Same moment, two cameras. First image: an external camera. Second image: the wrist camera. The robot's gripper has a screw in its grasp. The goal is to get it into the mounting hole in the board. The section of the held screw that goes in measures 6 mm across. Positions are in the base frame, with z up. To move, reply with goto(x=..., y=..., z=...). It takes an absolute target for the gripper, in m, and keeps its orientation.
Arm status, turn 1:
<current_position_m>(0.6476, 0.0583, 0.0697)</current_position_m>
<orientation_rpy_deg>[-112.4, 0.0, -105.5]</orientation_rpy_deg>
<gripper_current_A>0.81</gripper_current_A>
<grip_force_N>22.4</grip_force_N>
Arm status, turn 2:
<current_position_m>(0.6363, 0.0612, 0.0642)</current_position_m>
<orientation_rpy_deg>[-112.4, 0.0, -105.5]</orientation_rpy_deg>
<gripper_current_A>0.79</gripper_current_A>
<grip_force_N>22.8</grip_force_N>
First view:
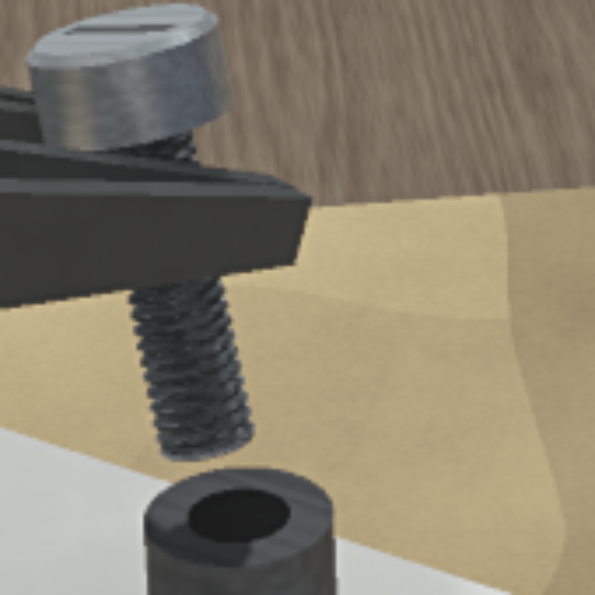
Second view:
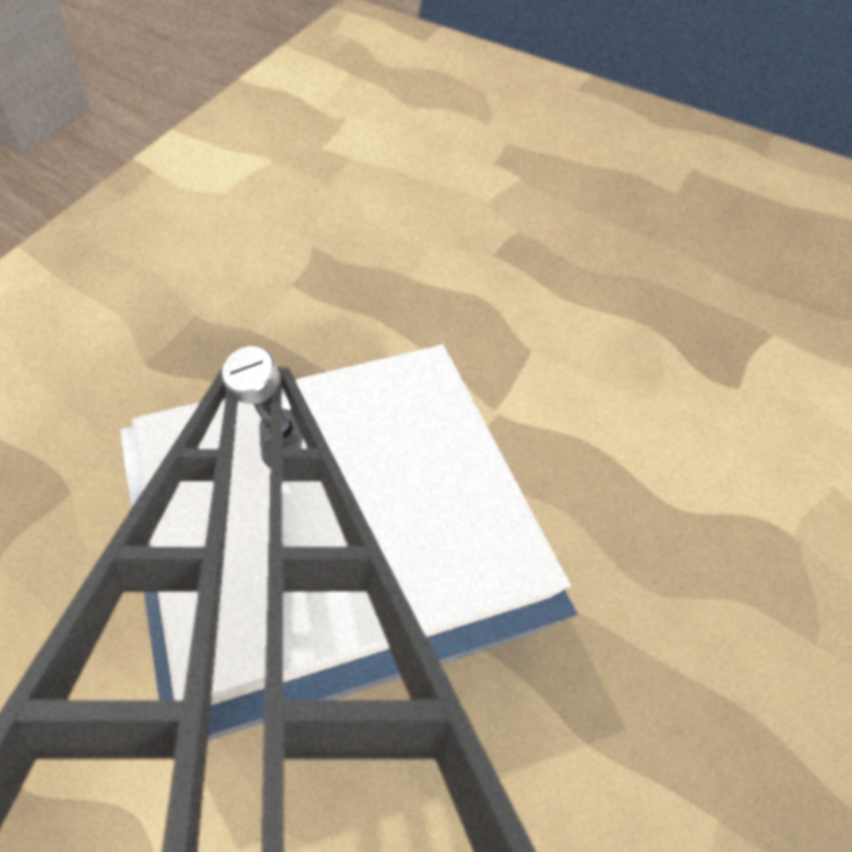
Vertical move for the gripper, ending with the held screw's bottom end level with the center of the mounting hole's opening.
goto(x=0.6363, y=0.0612, z=0.0592)
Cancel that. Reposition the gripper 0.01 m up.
goto(x=0.6363, y=0.0612, z=0.0742)
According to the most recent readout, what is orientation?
[-112.4, 0.0, -105.5]
